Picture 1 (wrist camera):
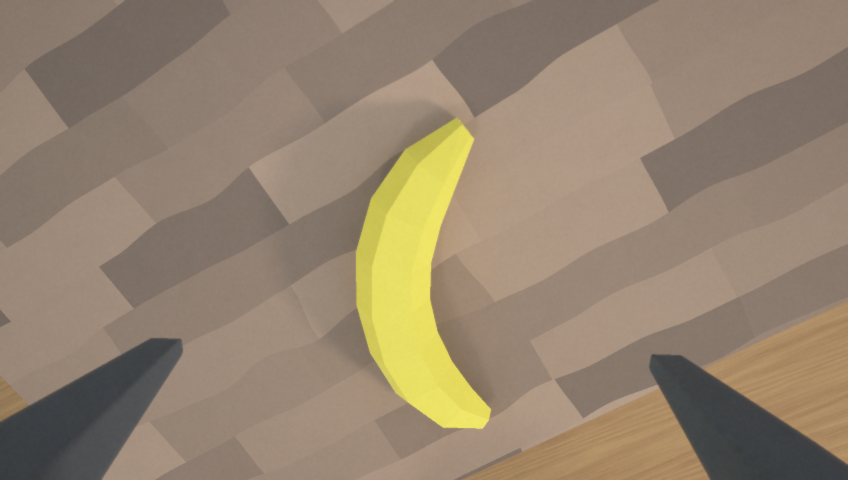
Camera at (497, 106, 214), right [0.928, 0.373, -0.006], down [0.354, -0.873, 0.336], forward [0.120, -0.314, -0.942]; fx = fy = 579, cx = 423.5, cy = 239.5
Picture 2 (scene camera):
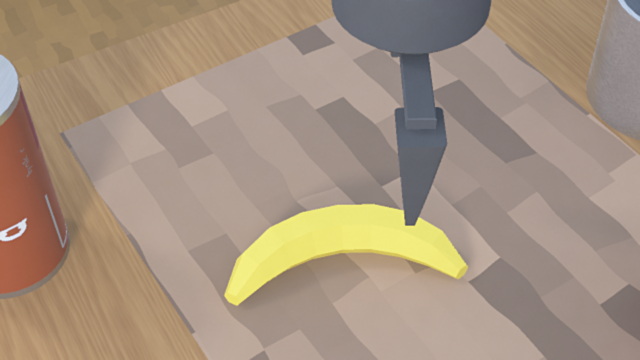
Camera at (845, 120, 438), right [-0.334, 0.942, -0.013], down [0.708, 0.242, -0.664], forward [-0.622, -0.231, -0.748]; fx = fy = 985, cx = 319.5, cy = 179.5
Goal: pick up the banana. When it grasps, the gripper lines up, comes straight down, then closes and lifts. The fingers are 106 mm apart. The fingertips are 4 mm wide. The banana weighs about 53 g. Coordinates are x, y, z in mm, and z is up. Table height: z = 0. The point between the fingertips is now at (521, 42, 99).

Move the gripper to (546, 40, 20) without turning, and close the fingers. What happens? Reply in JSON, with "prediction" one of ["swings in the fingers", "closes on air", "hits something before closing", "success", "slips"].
{"prediction": "slips"}

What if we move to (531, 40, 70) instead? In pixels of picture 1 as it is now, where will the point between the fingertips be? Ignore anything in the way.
(450, 315)

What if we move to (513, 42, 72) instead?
(393, 291)

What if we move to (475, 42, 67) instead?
(263, 236)
